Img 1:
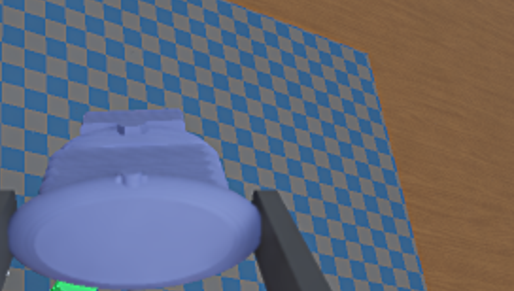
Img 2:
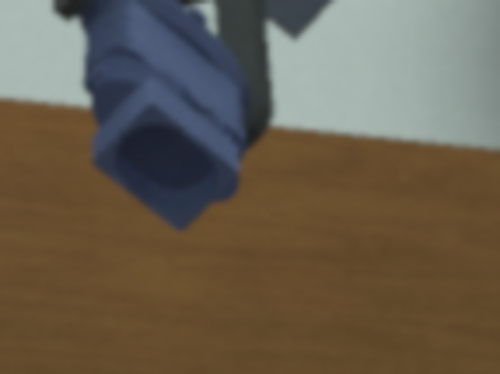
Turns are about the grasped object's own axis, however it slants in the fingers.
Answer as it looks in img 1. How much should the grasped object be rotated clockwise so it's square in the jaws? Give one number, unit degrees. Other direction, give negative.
2
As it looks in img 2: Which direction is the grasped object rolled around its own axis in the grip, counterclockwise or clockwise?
clockwise
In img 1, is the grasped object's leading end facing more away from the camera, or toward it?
away
